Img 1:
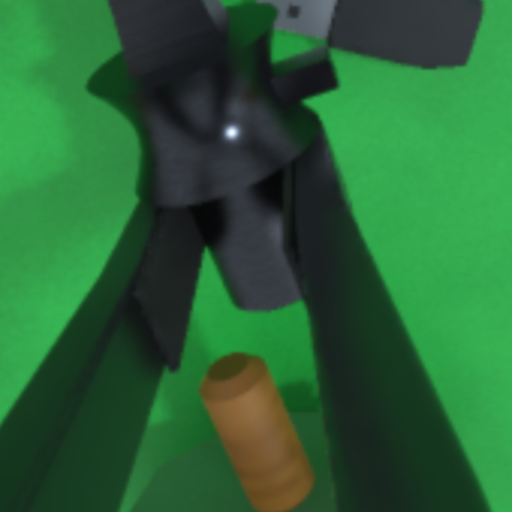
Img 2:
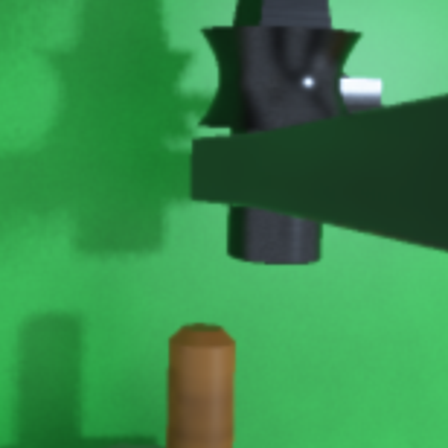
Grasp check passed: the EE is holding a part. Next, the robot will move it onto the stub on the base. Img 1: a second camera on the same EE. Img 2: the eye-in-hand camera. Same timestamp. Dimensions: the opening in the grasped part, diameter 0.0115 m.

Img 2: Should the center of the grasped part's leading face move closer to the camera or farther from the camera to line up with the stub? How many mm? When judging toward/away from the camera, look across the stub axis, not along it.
Closer, 5.1 mm
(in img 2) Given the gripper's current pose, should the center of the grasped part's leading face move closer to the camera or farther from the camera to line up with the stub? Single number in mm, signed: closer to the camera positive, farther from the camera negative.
5.1
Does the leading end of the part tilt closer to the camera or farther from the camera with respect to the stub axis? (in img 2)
Farther
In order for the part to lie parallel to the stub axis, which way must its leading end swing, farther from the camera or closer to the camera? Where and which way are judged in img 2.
Closer
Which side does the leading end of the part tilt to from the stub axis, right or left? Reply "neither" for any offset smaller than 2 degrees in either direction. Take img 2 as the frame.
neither
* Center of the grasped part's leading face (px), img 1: (281, 279)
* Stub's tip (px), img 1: (227, 366)
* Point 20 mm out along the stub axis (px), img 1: (176, 252)
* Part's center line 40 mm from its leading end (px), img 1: (173, 26)
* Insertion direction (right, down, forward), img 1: [0.35, 0.89, 0.29]
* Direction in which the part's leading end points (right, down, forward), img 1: [0.35, 0.88, 0.33]
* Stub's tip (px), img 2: (202, 327)
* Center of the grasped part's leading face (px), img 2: (273, 257)
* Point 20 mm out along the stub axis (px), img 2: (205, 201)
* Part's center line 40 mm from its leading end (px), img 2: (281, 14)
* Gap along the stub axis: 10.9 mm
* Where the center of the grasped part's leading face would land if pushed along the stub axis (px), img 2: (272, 324)
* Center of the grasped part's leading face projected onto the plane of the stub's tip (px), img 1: (307, 341)
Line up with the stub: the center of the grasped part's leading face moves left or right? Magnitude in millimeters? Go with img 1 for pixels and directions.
Left, 12.0 mm
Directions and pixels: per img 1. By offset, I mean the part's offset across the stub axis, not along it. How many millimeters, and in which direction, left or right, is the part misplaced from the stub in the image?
12.0 mm, right
